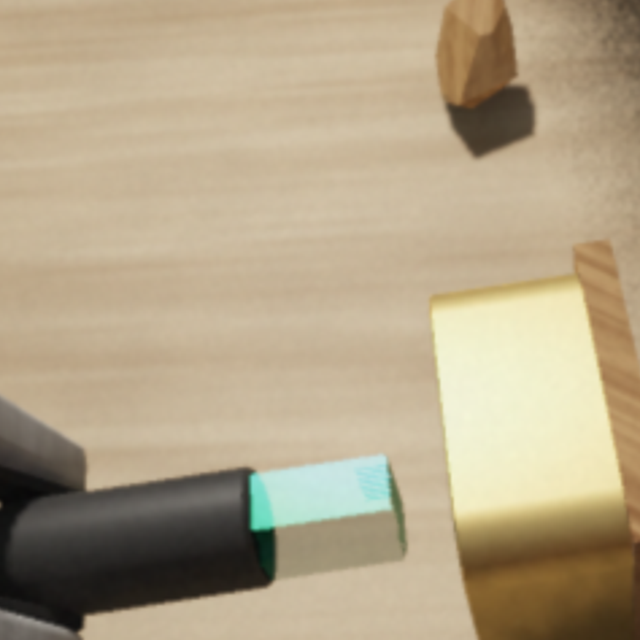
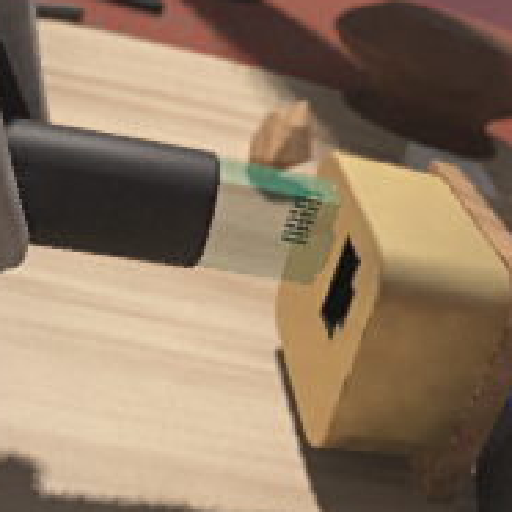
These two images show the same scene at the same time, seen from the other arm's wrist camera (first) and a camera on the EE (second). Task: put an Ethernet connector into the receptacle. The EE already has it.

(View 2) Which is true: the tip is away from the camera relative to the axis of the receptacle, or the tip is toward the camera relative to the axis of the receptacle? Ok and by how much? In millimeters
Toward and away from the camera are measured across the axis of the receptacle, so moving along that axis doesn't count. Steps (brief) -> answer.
View 2: tip at [322, 233], receptacle at [339, 288]
View 1: tip at [398, 505], receptacle at [458, 512]
Let g be the gap along the axis, d the offset away from view 2's camera, and s the offset downward in view 2
s ≈ -6.6 mm
In view 2 it looks 3.3 mm out along the axis: 0.95 g + 0.32 d + 0.01 s = 3.3
In view 1 it looks -1.7 mm across the axis (down is positive): -0.56 d + 0.83 s = -1.7
Solving: g = 5.8 mm, d = -6.7 mm
Answer: toward, 6.7 mm
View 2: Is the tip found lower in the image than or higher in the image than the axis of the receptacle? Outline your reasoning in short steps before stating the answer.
Tip at [322, 233], receptacle at [339, 288]
Gap along the axis ≈ 5.9 mm
Pushed straight in, it lands at [365, 241]
Its miss has a component of 50.5 px up in the image
Scale that way ≈ 7.65 px/mm
Offset = 50.5 / 7.65 = 6.6 mm
Answer: higher
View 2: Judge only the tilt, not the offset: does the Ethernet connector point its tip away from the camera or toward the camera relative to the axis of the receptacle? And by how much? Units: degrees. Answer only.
0°
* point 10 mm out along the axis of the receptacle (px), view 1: [373, 525]
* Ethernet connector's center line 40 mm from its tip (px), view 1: [35, 561]
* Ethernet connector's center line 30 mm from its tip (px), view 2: [83, 190]
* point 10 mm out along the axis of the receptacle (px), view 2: [268, 276]
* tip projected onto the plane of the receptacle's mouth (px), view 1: [451, 497]
